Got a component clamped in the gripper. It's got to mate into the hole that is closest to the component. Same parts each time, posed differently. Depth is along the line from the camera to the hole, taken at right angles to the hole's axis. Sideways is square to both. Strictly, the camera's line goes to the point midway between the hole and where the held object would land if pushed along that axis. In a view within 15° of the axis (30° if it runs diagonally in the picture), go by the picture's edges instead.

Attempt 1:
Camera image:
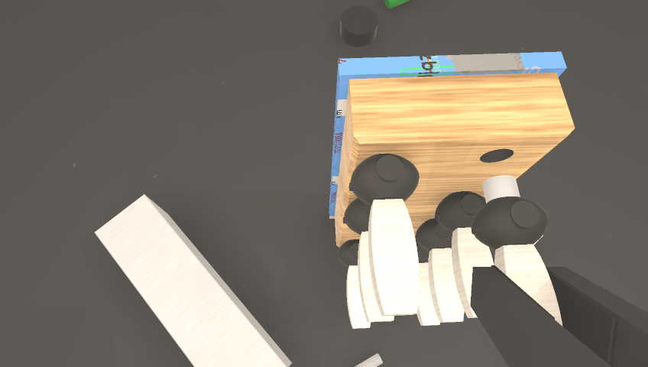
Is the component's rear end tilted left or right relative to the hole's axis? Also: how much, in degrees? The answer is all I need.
0°
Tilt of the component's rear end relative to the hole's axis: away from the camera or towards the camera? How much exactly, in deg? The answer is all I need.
0°
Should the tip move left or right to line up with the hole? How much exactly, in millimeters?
1 mm right
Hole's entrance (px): (496, 156)
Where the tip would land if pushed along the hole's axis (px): (493, 159)

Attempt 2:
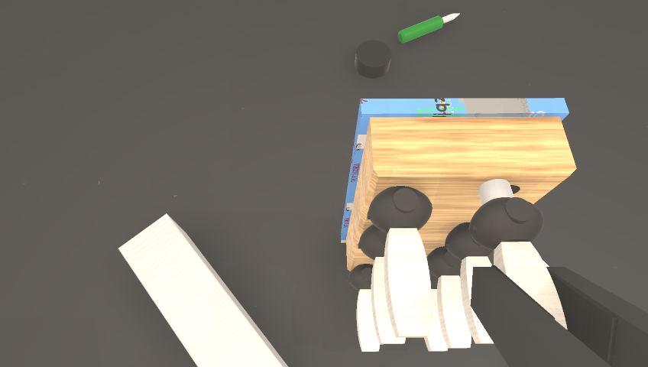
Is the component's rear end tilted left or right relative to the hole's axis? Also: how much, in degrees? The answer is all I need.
4° right
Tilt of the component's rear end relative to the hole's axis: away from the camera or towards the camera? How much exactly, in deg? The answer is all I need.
7° towards
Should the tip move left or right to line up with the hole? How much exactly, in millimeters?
3 mm right
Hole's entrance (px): (504, 191)
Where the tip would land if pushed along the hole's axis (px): (493, 184)

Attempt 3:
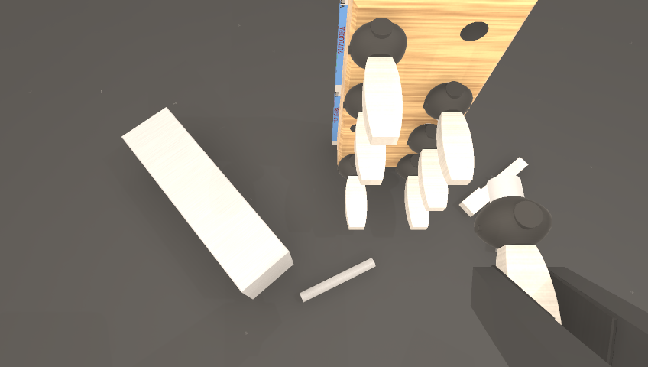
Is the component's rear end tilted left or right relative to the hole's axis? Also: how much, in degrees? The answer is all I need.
0°
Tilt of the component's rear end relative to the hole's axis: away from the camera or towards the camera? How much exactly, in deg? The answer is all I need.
0°
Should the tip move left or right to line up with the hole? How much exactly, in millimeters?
0 mm
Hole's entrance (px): (474, 31)
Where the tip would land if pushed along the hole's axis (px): (474, 31)

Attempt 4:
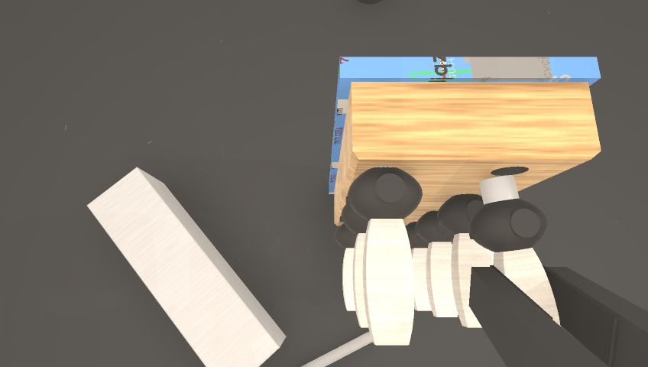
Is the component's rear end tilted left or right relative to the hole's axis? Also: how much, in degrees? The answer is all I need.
6° right
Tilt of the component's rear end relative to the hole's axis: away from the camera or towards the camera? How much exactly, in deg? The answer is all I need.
6° away
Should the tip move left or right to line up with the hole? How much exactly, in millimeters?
4 mm right
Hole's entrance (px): (509, 171)
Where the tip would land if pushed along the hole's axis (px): (495, 175)

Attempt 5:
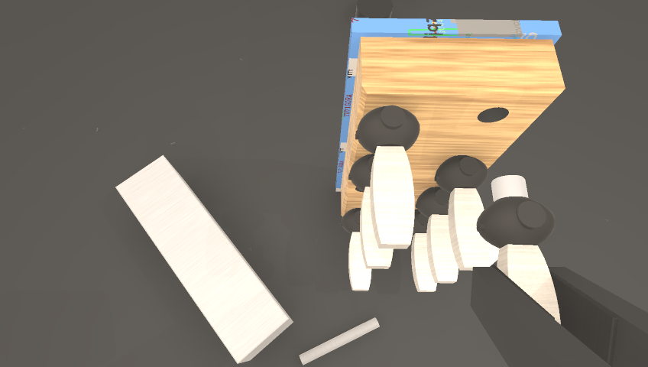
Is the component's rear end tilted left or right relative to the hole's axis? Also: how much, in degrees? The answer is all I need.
1° left
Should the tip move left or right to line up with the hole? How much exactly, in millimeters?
1 mm left
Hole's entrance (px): (492, 115)
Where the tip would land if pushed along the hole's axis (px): (495, 112)

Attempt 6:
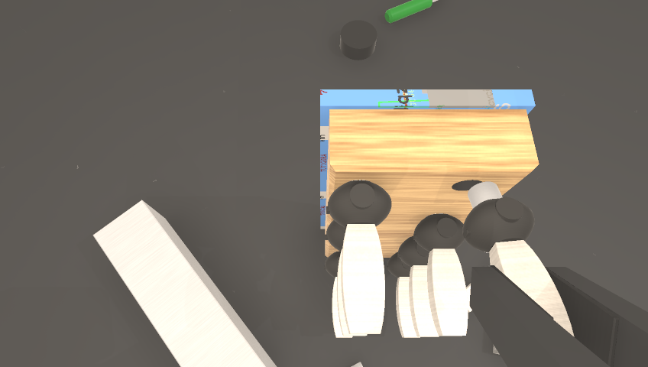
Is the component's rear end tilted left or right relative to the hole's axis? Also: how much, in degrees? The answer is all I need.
11° right
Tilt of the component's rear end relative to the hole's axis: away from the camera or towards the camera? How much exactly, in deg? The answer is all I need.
12° towards
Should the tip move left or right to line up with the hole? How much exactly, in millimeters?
5 mm left
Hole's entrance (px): (467, 185)
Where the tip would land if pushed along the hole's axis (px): (481, 186)

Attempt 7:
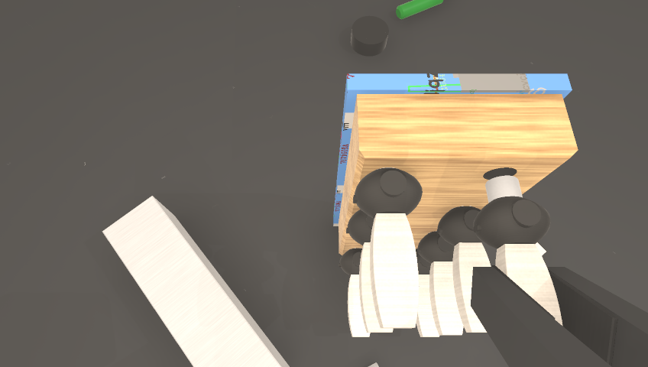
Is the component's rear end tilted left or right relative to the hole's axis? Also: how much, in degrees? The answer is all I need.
1° right
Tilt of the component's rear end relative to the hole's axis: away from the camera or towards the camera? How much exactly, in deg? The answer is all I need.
2° towards
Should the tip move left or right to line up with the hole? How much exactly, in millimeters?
0 mm
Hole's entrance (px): (499, 174)
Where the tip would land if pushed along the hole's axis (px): (499, 174)

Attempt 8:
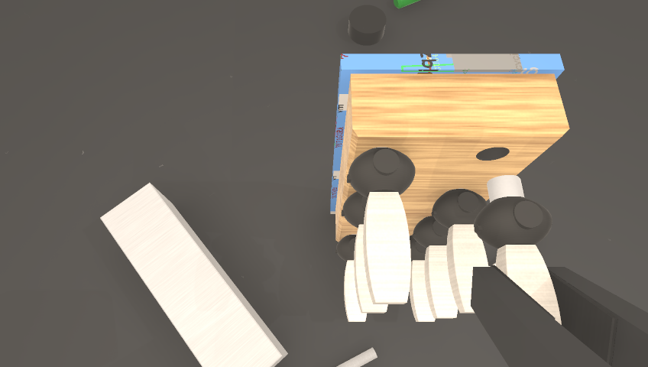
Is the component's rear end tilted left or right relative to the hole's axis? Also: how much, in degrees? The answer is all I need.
0°
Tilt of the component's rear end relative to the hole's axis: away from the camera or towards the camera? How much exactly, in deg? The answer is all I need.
0°
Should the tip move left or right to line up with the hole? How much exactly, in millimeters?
2 mm left
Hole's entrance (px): (492, 154)
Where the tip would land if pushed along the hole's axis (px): (498, 154)
